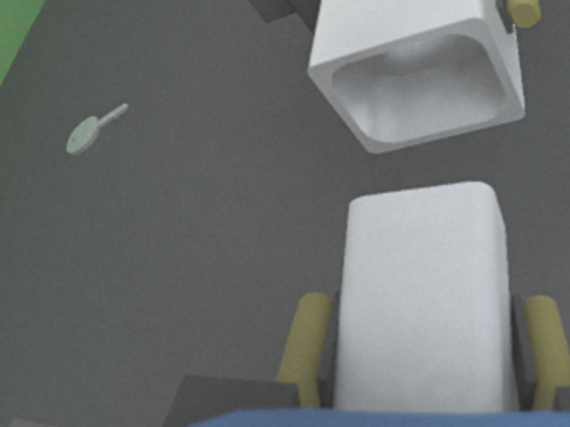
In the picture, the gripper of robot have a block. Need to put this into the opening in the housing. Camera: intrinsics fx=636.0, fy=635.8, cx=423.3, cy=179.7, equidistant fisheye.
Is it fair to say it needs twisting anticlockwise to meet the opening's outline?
Yes
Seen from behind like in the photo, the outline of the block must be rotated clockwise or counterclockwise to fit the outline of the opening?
counterclockwise
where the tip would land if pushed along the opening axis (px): (430, 111)
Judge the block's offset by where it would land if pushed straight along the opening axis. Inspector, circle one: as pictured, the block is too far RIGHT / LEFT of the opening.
Right
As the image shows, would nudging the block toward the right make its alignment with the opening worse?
Yes
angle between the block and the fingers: 30 degrees
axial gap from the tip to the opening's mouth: 28.0 mm
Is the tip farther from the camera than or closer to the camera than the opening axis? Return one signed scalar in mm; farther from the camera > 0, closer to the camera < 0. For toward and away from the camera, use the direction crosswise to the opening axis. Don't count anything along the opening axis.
6.2
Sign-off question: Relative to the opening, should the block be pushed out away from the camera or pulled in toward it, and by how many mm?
In toward the camera, 6.2 mm
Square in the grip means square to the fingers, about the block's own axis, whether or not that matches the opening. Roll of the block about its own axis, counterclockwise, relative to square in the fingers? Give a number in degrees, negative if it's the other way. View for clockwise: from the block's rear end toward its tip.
15
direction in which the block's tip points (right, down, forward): [0.02, -0.82, 0.57]
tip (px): (429, 216)
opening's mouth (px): (419, 93)
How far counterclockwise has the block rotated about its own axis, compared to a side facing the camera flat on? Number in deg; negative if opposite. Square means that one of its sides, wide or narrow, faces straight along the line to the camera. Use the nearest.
15
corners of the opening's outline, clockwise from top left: (318, 72), (475, 26), (515, 113), (375, 147)
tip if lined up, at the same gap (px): (417, 199)
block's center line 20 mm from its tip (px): (428, 308)
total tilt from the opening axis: 0 degrees
